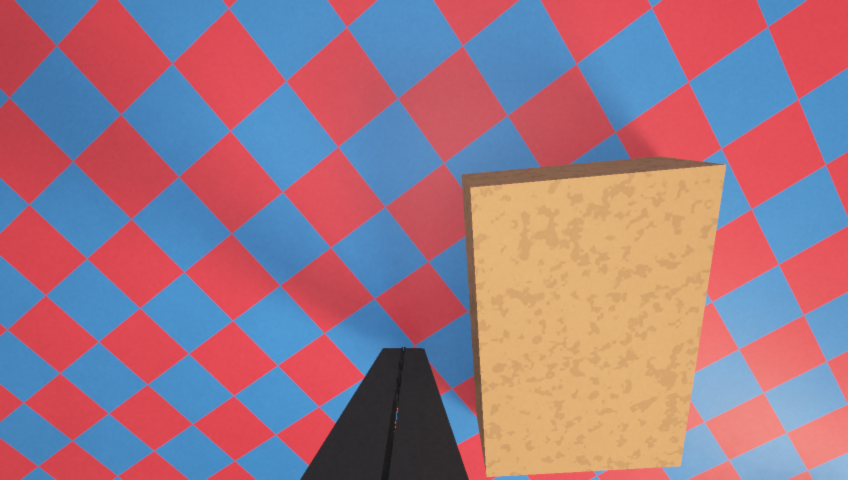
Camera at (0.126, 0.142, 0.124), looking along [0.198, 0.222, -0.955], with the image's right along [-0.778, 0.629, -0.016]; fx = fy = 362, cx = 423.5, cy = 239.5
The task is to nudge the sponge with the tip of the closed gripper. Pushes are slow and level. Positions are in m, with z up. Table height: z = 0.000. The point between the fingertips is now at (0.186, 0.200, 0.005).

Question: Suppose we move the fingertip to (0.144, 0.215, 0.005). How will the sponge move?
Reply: It slides along with almost no turn.
